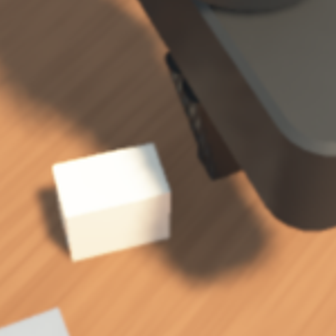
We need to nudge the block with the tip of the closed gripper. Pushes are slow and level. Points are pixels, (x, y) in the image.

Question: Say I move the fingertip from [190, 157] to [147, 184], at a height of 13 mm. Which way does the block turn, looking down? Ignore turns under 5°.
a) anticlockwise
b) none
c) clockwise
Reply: b
